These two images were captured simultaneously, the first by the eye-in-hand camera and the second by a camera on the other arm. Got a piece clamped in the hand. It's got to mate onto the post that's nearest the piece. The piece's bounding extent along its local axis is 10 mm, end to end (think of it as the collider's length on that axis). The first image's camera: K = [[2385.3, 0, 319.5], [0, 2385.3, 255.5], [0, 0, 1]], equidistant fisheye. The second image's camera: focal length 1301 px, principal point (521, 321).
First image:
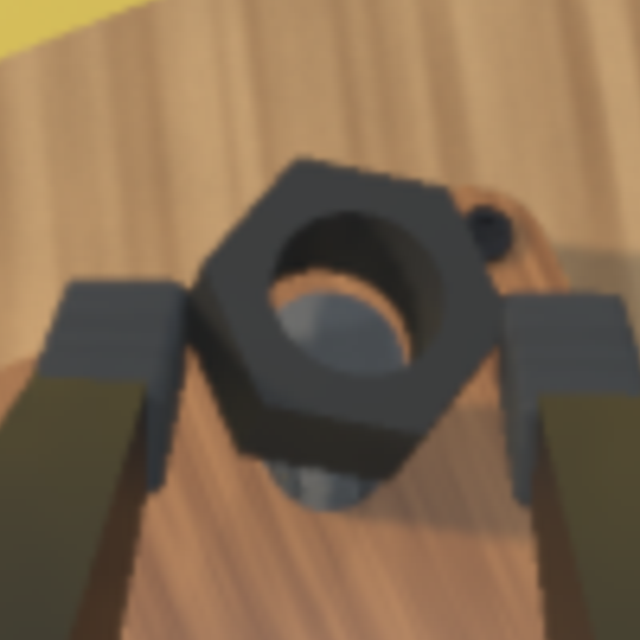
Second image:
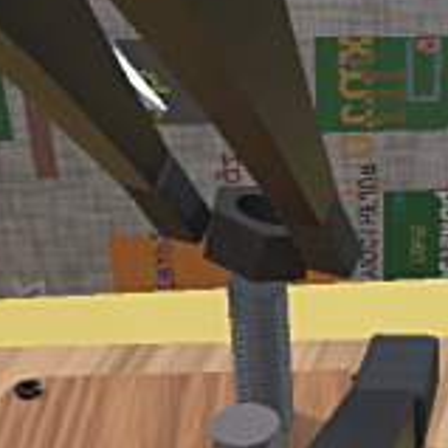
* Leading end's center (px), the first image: (327, 349)
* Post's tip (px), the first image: (327, 364)
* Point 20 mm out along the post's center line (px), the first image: (327, 301)
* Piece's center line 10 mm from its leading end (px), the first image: (358, 293)
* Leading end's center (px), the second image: (255, 256)
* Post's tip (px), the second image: (256, 279)
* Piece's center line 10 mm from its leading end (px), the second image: (267, 210)
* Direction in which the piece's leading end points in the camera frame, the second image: [-0.31, 0.84, 0.43]
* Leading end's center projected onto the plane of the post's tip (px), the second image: (256, 279)
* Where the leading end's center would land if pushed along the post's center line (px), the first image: (327, 364)
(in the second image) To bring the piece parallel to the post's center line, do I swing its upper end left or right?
Left
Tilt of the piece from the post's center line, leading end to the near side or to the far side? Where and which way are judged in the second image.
Near side
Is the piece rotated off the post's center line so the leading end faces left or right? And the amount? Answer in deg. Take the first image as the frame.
Left, 12.4°
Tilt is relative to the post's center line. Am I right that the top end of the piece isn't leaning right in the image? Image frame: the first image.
No
